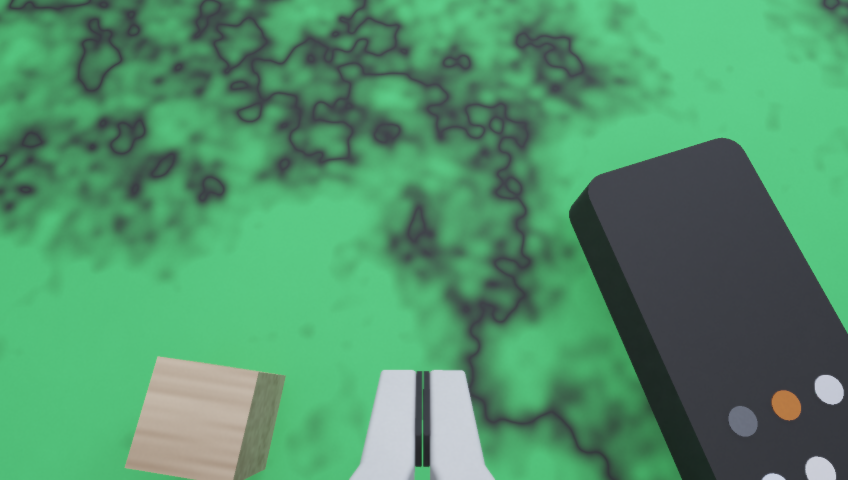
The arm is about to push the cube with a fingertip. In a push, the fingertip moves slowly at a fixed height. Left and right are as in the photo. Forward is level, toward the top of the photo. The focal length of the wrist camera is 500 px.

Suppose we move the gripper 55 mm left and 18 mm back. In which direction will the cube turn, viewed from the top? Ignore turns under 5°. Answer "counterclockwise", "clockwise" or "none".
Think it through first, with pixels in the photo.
The push goes from (422, 386) to (189, 463).
In the photo, it goes mostly left.
The center of mass is at (214, 416). Projected to the push's height, it's at (202, 417).
The push's line passes below the center of mass.
Pushing left, below the center of mass, turns it clockwise.
Answer: clockwise

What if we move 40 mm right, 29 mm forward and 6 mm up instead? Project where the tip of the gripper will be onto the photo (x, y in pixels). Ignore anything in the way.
(582, 265)

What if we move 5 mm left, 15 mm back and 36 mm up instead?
(391, 475)
